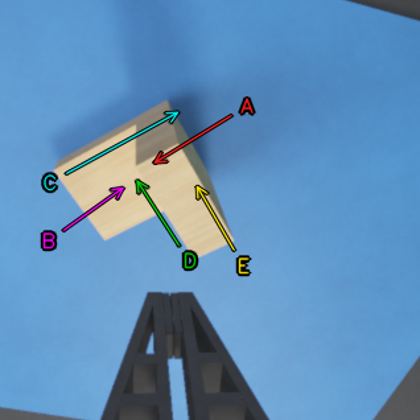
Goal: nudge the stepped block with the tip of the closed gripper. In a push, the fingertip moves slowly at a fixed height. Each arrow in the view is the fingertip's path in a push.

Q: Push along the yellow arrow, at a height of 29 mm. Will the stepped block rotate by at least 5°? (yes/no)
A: yes
